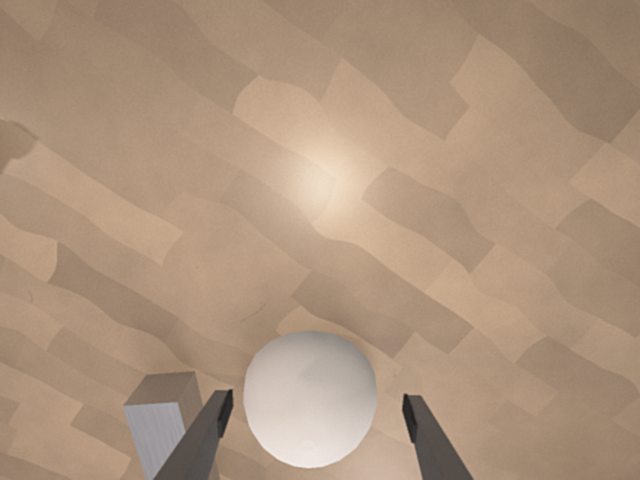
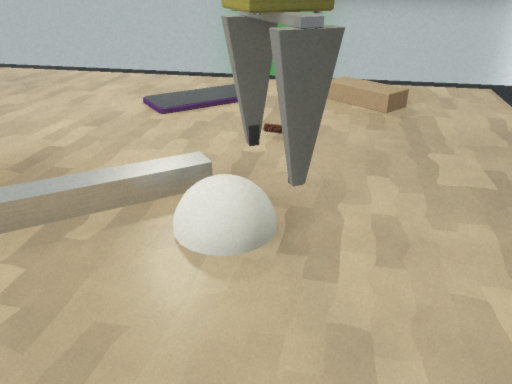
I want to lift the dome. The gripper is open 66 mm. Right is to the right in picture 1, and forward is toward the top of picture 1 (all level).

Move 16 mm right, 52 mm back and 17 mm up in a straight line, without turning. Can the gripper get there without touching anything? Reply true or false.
true
